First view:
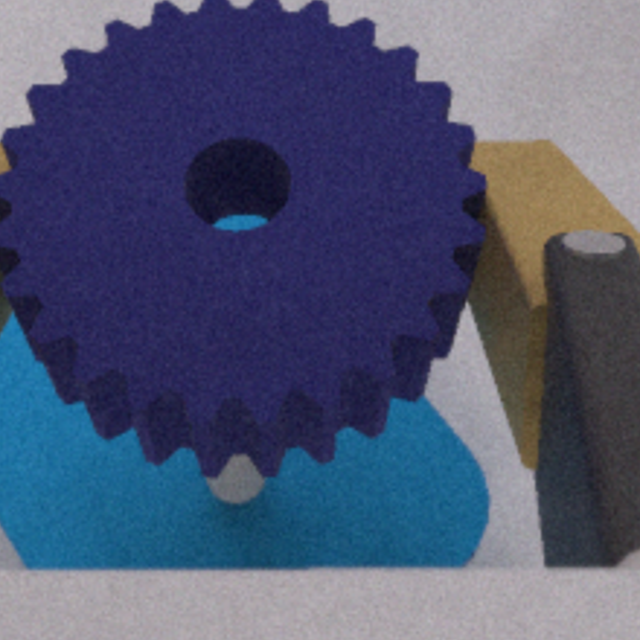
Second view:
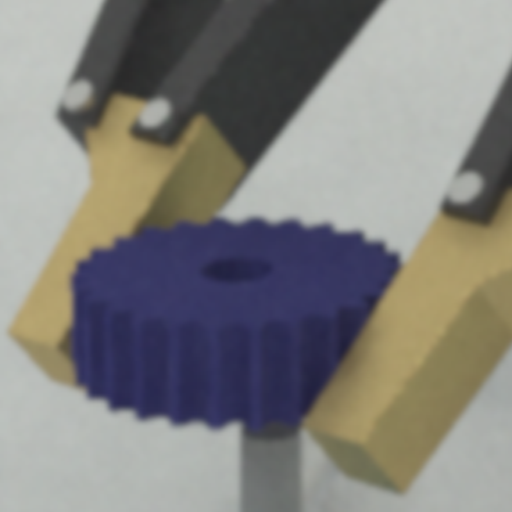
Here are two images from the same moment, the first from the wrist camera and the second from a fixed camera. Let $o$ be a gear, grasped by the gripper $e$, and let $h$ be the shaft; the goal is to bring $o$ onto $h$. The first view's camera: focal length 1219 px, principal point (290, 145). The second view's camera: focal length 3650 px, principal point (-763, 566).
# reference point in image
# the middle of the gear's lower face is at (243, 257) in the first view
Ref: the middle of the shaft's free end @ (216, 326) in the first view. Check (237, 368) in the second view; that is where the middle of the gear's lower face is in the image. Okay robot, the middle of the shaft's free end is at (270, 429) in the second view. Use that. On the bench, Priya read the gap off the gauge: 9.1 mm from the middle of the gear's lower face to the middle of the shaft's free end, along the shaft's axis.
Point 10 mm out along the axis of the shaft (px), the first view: (211, 283)
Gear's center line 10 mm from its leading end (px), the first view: (239, 206)
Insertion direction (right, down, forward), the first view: [0.00, 0.53, 0.85]
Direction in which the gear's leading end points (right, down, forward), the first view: [0.00, 0.53, 0.85]
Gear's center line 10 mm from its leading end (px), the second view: (236, 299)
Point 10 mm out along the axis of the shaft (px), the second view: (270, 360)
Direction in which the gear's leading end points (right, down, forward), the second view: [0.12, 0.91, 0.40]
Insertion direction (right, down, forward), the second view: [0.12, 0.91, 0.40]
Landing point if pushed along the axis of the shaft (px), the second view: (237, 430)
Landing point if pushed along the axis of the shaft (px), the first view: (246, 296)

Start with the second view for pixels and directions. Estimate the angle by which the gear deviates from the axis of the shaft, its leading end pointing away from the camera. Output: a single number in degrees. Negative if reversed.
0.0

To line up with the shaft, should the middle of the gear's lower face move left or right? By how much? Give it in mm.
4.4 mm right

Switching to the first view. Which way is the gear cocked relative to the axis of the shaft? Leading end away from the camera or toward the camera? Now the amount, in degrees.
0.0°

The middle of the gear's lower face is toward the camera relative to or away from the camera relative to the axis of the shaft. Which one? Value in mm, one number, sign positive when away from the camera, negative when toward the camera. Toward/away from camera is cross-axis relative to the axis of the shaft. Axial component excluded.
2.9
